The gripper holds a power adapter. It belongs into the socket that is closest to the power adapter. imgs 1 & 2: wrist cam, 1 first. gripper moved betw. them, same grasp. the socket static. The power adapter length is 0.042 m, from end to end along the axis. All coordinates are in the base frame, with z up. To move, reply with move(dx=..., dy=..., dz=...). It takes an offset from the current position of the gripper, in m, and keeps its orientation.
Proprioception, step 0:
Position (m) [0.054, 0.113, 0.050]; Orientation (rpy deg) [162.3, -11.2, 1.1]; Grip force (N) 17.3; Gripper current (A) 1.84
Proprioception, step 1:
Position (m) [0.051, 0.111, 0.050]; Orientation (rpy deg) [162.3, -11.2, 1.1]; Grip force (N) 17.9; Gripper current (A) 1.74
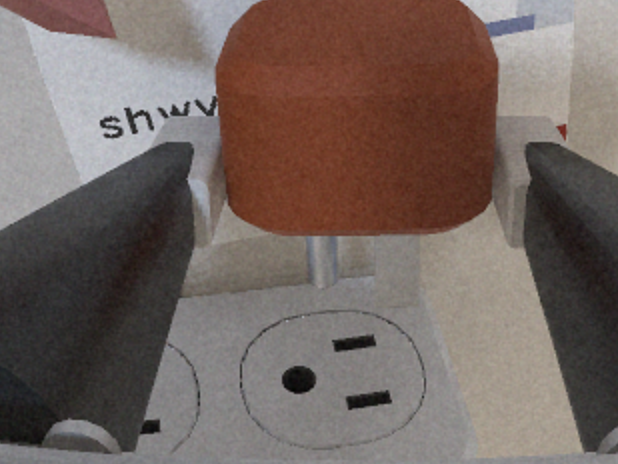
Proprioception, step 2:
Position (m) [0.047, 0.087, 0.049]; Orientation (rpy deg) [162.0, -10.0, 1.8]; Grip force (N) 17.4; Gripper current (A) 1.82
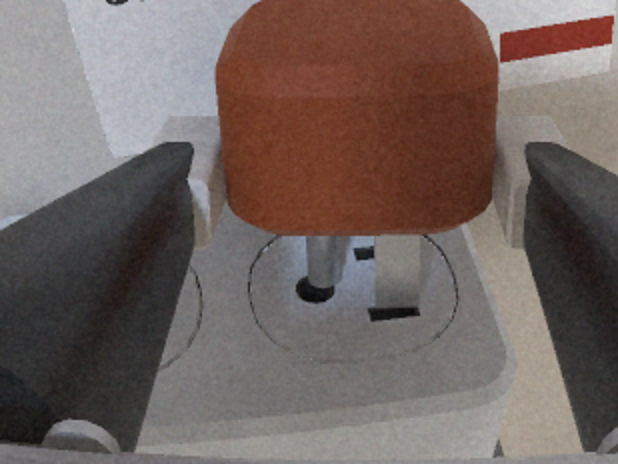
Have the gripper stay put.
move(dx=0.000, dy=0.000, dz=0.000)
